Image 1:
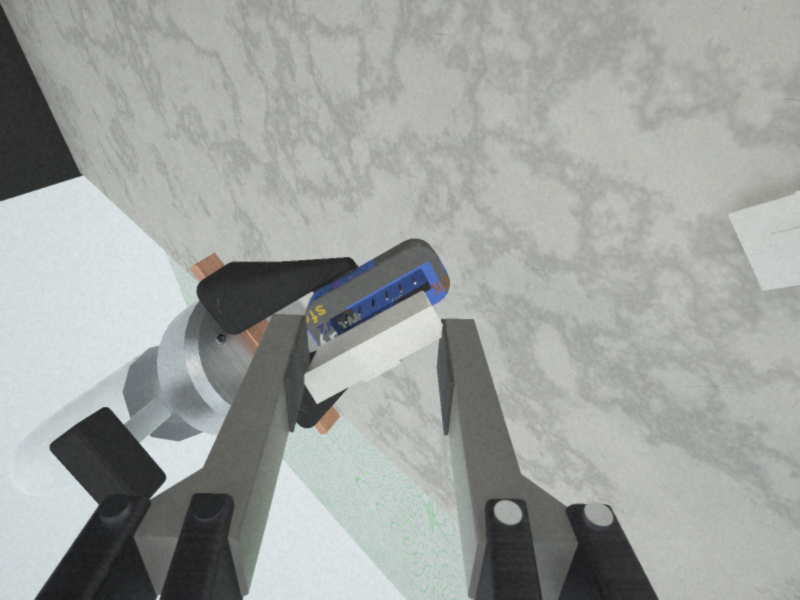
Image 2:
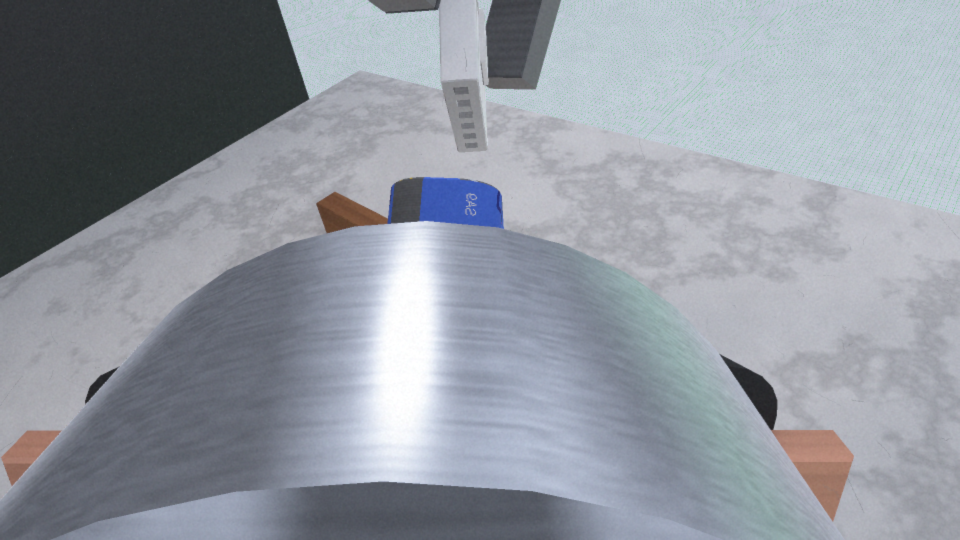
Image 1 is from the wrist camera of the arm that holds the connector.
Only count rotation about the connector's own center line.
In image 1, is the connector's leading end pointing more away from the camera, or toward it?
Away
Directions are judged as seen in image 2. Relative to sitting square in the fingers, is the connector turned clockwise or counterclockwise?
Clockwise
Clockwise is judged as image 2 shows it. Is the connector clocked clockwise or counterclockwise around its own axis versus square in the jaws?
Clockwise
